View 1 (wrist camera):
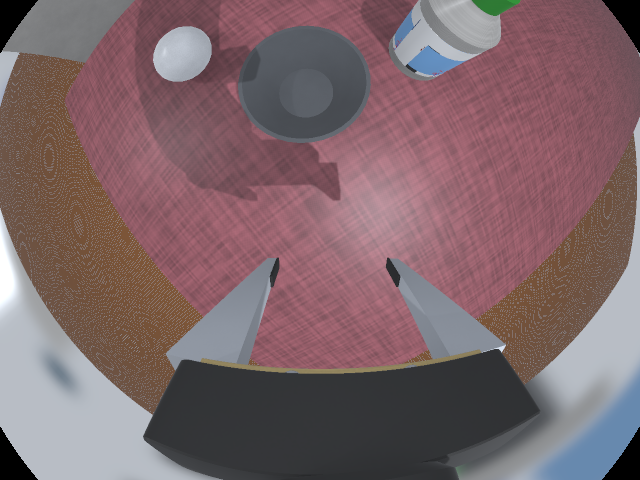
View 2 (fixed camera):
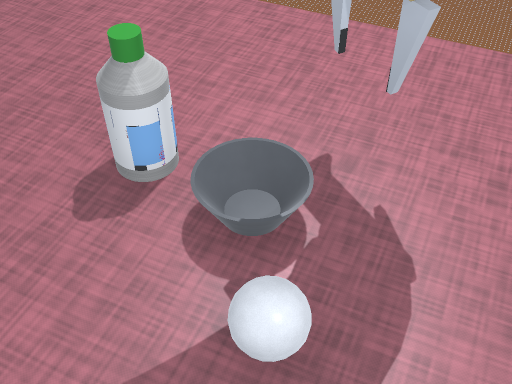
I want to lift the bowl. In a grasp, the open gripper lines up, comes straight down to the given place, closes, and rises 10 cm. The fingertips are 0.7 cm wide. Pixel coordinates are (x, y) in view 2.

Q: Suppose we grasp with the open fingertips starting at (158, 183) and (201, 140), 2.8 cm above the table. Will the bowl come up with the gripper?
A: No
